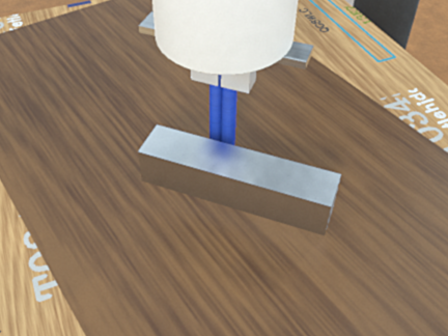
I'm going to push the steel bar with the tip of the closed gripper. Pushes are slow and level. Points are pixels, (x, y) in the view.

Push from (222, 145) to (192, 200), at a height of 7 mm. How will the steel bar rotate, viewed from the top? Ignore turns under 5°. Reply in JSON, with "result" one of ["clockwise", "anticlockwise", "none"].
{"result": "anticlockwise"}
